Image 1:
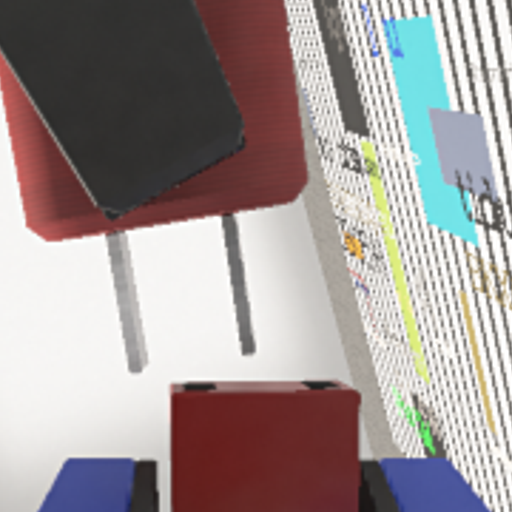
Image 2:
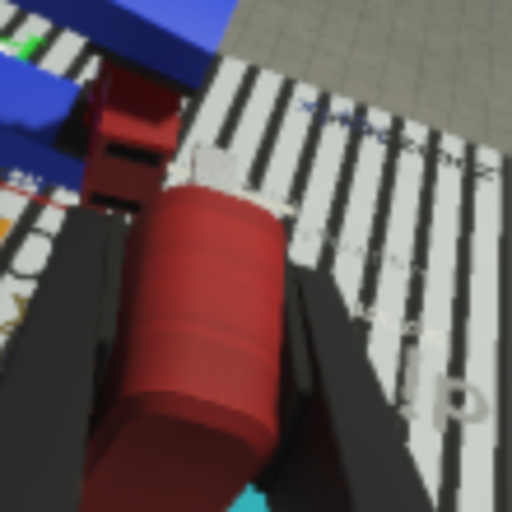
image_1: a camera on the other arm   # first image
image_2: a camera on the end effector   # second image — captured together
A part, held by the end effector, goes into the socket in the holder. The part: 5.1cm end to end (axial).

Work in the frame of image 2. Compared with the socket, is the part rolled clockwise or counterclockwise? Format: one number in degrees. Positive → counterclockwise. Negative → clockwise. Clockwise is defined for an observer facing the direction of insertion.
-7

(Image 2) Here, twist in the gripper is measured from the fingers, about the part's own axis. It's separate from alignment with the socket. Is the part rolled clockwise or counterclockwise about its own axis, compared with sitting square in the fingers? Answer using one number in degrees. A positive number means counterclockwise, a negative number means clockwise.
-6

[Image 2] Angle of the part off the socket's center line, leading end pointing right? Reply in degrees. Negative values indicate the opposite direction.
1

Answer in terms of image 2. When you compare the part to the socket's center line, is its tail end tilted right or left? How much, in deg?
Left, 1°

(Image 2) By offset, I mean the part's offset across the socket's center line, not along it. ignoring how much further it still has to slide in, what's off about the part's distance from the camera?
it's too close

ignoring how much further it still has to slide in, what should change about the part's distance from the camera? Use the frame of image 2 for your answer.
make it farther

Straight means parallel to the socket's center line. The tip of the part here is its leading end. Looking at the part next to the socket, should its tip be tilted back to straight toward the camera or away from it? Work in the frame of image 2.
Its tip should be tilted back toward the camera.

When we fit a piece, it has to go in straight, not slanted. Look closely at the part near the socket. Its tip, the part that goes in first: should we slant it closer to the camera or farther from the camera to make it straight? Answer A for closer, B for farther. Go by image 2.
A
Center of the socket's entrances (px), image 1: [260, 385]
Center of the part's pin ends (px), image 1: [194, 362]
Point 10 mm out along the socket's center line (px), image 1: [260, 288]
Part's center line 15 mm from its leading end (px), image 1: [173, 229]
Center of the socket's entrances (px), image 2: [124, 179]
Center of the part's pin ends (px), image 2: [199, 178]
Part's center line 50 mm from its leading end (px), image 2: [162, 478]
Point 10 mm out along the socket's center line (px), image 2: [115, 234]
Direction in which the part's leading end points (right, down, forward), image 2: [0.09, -0.69, 0.72]
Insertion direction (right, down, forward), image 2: [0.10, -0.79, 0.60]
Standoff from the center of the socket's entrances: 2 mm
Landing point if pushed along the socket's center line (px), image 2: [200, 169]
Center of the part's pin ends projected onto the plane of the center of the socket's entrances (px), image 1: [194, 377]
